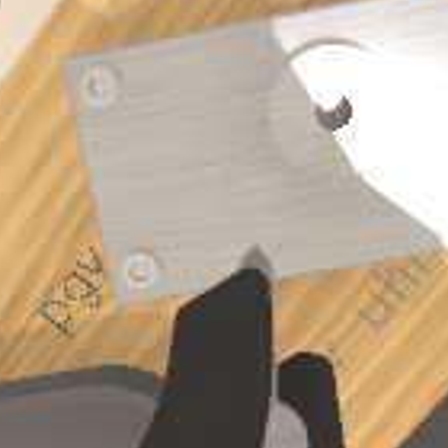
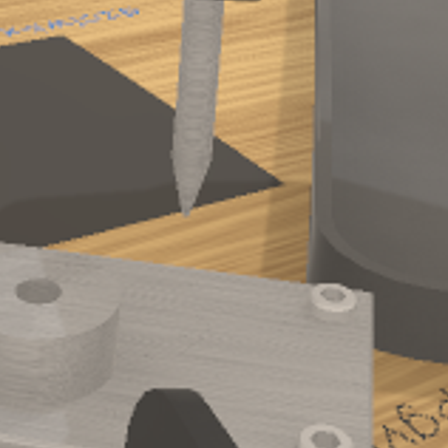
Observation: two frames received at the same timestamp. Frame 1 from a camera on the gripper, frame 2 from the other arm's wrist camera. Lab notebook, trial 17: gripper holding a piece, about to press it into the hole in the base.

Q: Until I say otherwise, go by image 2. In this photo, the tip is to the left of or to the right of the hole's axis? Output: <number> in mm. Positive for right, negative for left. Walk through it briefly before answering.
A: Tip at [185, 216], hole at [38, 291]
Gap along the axis ≈ 2.4 mm
Pushed straight in, it lands at [184, 234]
Its miss has a component of 141.9 px right
Scale that way ≈ 8.62 px/mm
Offset = 141.9 / 8.62 = 16.5 mm
Final answer: 16.5
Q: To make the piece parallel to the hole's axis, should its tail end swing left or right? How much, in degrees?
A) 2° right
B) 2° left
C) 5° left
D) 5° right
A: B
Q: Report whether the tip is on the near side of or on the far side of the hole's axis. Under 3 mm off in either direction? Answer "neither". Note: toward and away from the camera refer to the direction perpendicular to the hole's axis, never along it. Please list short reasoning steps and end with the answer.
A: Tip at [185, 216], hole at [38, 291]
Gap along the axis ≈ 2.4 mm
Pushed straight in, it lands at [184, 234]
Its miss has a component of 65.3 px to the far side
Scale that way ≈ 4.52 px/mm
Offset = 65.3 / 4.52 = 14.4 mm
Final answer: far side
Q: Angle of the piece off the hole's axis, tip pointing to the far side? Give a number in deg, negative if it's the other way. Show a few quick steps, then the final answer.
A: If it were straight, the piece would be seen about 61° from end-on
It's seen about 76° from end-on
Its tail end leans 76 - 61 = 15° to the far side, so its tip points to the near side
Final answer: -15
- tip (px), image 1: [255, 247]
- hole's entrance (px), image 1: [334, 111]
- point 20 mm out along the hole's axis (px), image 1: [340, 116]
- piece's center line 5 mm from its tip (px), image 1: [255, 262]
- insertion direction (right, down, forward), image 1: [0.05, -0.25, 0.97]
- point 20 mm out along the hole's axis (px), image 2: [40, 125]
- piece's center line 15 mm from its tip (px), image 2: [197, 91]
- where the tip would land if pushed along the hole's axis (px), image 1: [256, 244]
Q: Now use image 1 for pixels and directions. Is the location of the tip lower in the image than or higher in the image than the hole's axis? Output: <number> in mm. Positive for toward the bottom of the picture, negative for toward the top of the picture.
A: 19.0
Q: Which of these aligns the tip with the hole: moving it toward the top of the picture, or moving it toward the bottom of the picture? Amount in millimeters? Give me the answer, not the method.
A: up, 19.0 mm
